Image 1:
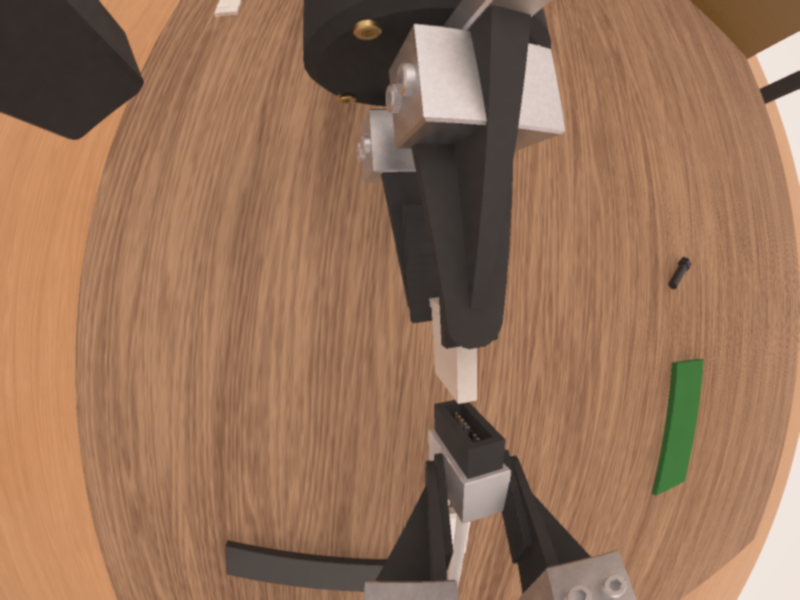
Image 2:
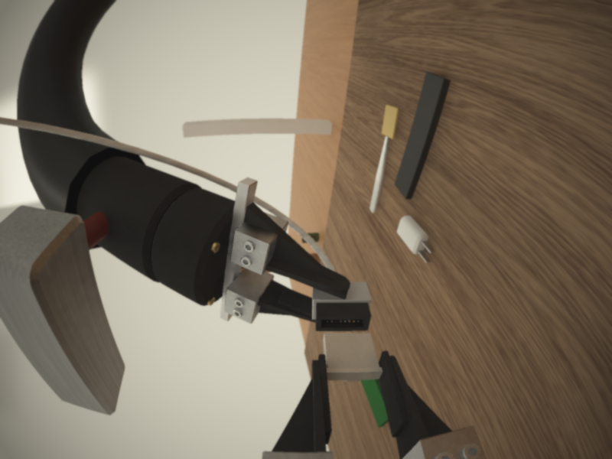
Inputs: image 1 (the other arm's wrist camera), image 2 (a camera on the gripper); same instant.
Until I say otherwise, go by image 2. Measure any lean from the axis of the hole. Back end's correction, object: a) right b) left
b

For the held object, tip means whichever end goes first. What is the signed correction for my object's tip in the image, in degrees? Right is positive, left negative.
2°

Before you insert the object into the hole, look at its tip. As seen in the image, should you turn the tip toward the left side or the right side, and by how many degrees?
The right side, 2 degrees

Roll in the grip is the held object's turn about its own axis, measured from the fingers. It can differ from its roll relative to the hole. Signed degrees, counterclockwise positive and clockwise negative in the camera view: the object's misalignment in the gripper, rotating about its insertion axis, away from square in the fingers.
-4°

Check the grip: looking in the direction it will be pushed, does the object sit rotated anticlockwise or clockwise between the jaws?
It sits rotated clockwise between the jaws.

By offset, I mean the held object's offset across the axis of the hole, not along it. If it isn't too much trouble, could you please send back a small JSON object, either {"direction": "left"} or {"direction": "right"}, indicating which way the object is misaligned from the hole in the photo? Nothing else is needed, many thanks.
{"direction": "right"}

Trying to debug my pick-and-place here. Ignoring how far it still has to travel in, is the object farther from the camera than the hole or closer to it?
Closer

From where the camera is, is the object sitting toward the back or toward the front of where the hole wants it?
front

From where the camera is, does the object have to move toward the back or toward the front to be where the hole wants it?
back

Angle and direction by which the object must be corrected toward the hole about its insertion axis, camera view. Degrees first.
4° counterclockwise

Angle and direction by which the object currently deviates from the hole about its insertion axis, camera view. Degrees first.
4° clockwise
